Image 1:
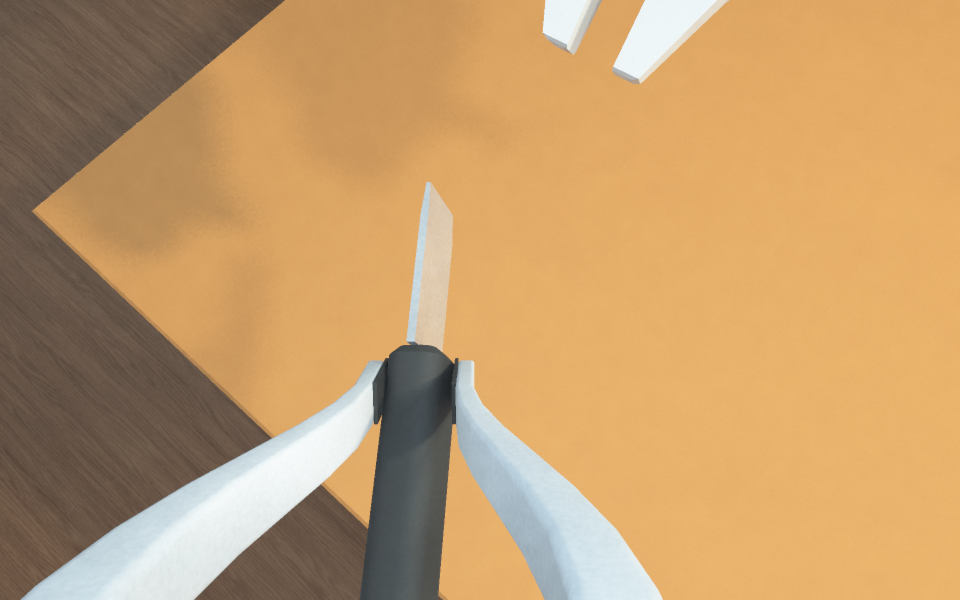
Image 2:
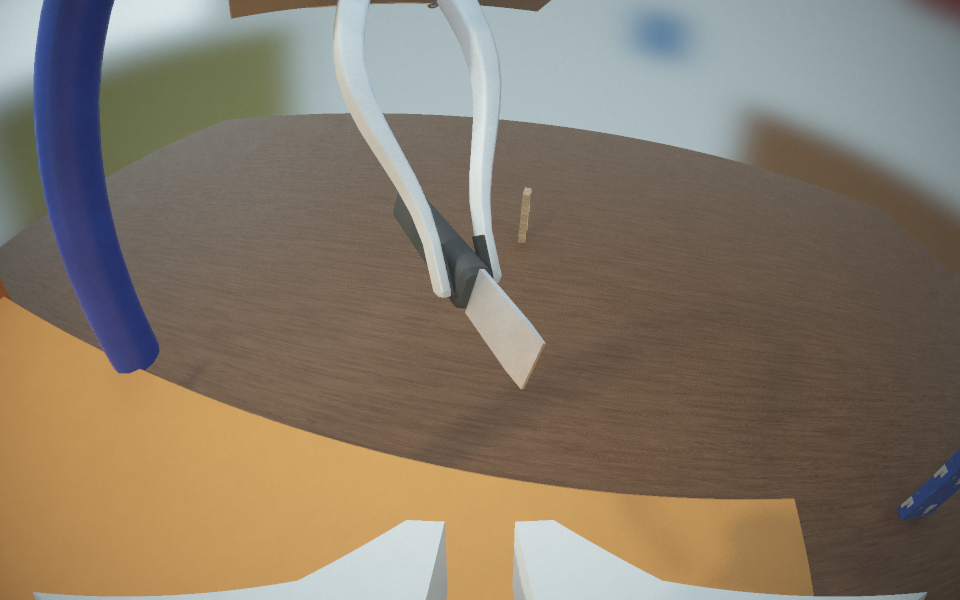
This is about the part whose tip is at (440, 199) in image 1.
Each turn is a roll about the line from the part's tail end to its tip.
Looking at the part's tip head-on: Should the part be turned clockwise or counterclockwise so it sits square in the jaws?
Counterclockwise
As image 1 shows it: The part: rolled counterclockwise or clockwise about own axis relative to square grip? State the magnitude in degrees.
Counterclockwise, 16°
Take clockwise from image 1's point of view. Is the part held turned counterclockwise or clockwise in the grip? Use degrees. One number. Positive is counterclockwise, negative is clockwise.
16
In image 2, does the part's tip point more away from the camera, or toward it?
Toward
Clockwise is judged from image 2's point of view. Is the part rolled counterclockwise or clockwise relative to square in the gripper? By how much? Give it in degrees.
Clockwise, 16°
